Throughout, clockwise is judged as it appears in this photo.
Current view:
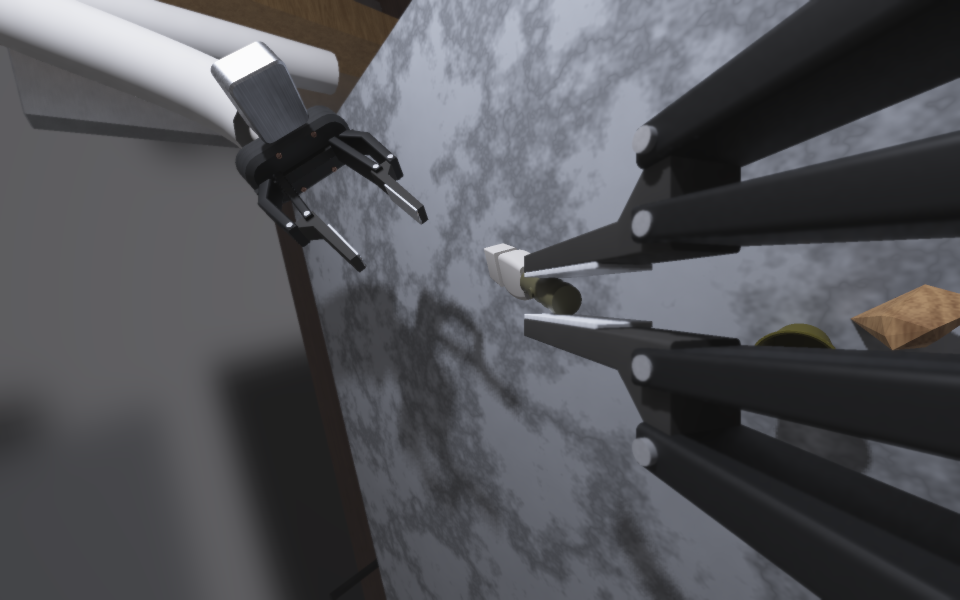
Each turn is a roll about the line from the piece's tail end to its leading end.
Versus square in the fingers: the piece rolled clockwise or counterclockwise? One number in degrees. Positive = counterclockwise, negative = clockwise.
16
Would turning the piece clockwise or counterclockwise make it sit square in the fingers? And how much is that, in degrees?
16° clockwise
